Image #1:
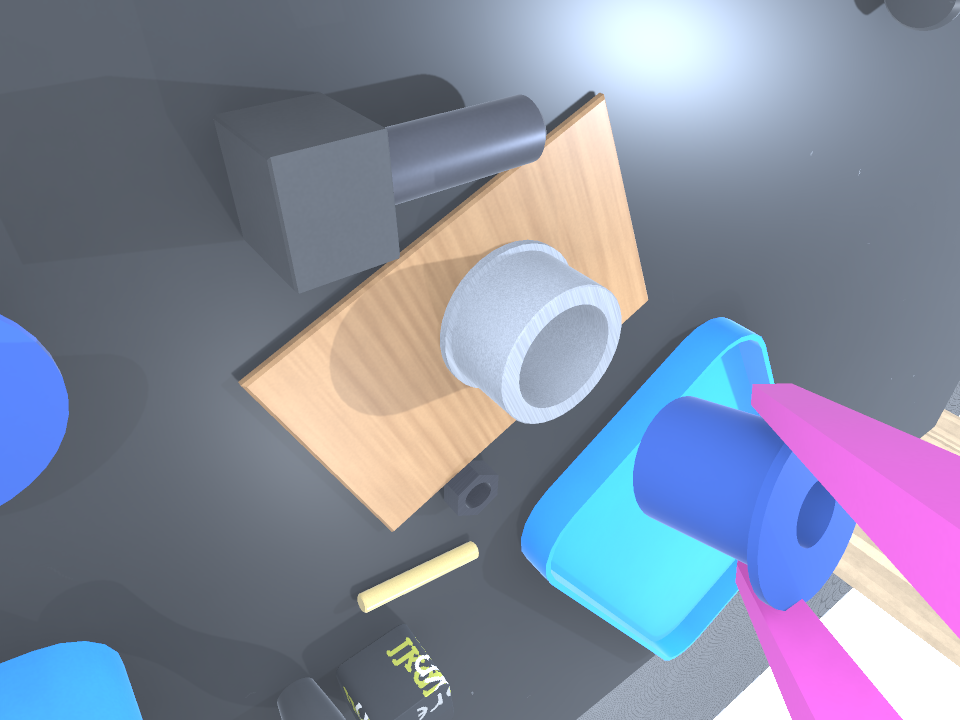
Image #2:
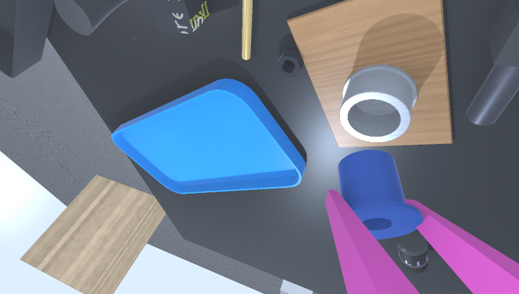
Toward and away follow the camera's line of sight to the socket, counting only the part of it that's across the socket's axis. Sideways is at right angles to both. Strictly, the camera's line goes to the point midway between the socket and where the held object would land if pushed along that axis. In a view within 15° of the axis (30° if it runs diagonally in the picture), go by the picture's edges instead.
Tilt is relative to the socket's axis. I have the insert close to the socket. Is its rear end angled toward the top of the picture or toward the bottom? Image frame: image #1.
Top
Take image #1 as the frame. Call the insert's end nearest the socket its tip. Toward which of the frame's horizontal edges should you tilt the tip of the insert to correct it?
Toward the top edge
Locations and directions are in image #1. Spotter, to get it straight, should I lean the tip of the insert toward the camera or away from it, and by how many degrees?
Toward the camera, 12°
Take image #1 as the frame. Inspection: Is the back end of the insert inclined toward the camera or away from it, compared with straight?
The back end is inclined 12° toward the camera.
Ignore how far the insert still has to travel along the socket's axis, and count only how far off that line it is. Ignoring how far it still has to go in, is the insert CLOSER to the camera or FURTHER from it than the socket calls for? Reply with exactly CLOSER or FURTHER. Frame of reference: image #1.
CLOSER
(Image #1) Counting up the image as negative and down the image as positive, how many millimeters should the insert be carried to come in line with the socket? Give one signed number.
-3.5 mm
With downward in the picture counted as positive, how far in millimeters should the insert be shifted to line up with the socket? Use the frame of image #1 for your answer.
-3.5 mm
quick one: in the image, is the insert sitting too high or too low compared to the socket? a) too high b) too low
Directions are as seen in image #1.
b
